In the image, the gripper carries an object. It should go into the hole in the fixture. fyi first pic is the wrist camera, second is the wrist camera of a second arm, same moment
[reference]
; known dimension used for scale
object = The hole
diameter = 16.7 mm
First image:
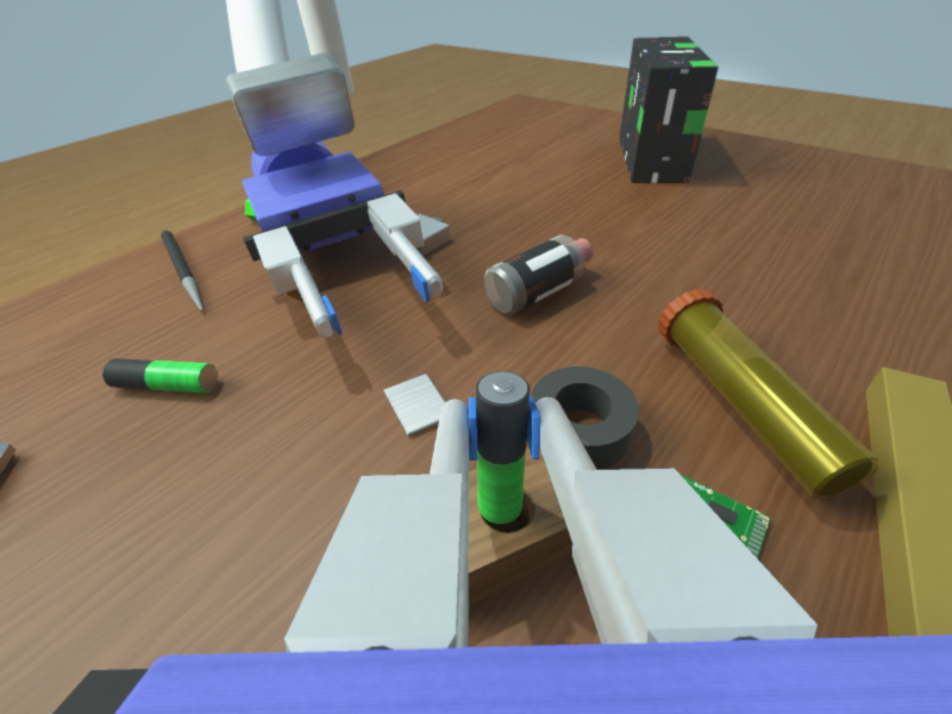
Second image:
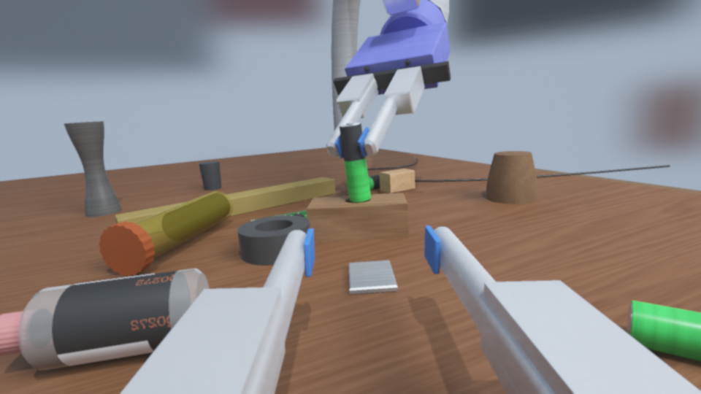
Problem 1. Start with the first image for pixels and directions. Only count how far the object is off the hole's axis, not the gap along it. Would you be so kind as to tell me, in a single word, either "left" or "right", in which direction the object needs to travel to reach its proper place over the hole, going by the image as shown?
right
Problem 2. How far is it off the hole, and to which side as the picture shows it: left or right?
2 mm to the left
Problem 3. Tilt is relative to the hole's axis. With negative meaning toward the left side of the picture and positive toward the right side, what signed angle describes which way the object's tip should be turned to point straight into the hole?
+2°
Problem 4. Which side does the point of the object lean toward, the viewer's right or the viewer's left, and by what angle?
The viewer's left, 2°
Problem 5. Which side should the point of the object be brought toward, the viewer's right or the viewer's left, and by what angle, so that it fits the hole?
The viewer's right, 2°
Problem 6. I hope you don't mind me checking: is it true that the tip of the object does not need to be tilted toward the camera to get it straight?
Yes
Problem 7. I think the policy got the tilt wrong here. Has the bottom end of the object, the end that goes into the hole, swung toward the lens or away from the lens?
toward
